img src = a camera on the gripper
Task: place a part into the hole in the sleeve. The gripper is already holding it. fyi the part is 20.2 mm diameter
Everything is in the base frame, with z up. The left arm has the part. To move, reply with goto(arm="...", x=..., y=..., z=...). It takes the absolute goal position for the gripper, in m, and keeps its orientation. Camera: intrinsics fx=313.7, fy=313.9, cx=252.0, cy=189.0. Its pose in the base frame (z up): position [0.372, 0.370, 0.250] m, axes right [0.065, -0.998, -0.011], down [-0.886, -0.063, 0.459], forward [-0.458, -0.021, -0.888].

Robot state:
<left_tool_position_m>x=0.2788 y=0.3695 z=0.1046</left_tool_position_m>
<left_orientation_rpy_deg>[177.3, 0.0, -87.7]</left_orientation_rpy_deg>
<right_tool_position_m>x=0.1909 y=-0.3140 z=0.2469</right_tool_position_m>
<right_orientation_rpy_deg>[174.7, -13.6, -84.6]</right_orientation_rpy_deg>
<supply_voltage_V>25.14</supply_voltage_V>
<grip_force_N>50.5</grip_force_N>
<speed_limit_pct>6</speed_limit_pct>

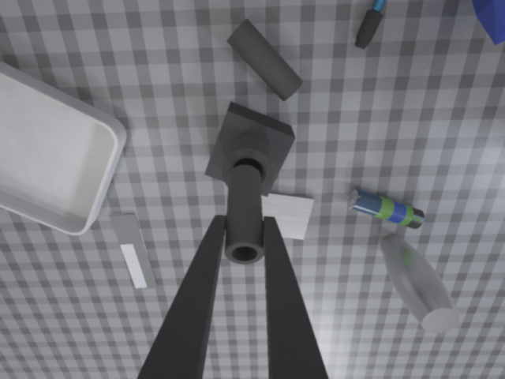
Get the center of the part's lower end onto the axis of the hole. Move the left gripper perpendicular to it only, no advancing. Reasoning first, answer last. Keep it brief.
Now at x=0.2788 y=0.3695 z=0.1046
Move by x=-0.0013 y=-0.0018 z=0.0000
x: 0.2788 - 0.0013 = 0.2775
y: 0.3695 - 0.0018 = 0.3677
z: 0.1046 + 0.0000 = 0.1046
Answer: goto(arm="left", x=0.2775, y=0.3677, z=0.1046)
